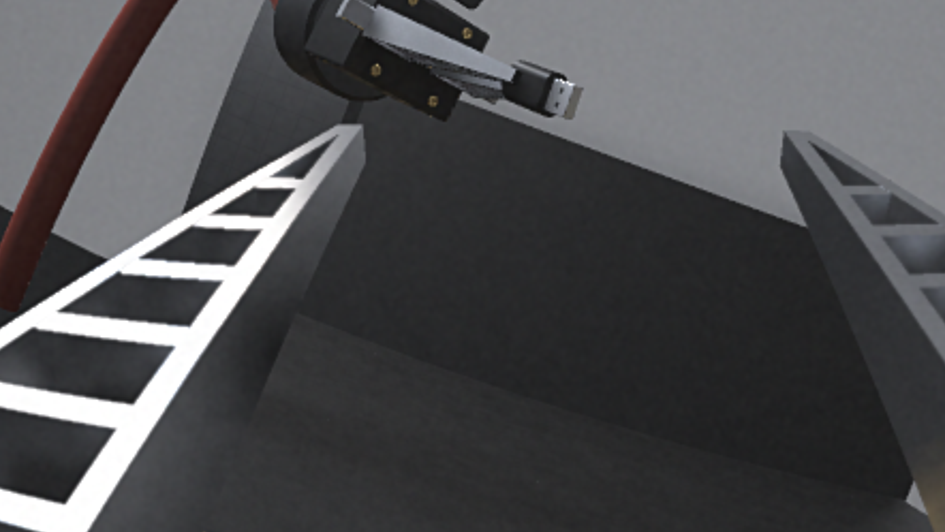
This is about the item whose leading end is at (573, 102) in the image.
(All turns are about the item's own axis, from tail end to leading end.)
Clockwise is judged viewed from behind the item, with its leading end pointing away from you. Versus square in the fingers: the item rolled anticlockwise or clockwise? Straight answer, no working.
clockwise
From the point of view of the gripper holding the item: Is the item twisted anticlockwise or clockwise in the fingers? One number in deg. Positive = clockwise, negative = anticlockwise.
11
